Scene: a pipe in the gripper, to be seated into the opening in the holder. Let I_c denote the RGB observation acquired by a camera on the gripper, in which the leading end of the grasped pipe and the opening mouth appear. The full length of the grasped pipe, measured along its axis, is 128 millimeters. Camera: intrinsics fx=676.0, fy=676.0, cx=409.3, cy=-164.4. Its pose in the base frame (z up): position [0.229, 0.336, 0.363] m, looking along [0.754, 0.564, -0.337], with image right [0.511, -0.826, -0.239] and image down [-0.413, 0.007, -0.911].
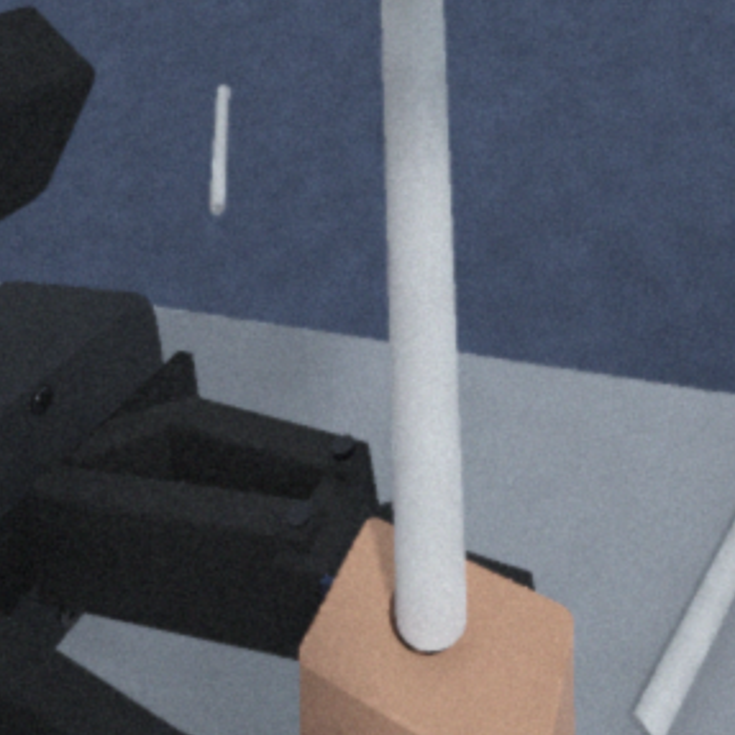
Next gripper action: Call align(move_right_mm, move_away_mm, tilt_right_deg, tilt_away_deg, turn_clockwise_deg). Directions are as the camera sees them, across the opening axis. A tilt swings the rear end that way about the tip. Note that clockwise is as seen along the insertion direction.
align(-0.7, 1.3, 2, -9, 0)

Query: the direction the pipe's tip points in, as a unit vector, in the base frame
[-0.51, -0.11, -0.85]

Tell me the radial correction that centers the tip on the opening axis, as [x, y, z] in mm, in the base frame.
[0.7, 1.4, -0.3]

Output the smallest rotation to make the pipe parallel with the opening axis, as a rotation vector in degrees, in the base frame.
[6, -7, -3]

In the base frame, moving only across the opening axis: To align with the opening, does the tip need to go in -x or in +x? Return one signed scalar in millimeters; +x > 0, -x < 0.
0.7
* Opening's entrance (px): (425, 610)
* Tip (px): (431, 615)
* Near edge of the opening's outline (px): (426, 655)
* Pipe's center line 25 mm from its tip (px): (424, 405)
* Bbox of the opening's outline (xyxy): [388, 569, 463, 655]

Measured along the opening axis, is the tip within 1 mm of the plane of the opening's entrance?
Yes
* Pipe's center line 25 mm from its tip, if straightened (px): (430, 427)
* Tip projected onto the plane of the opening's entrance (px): (431, 621)
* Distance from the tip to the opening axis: 1.5 mm
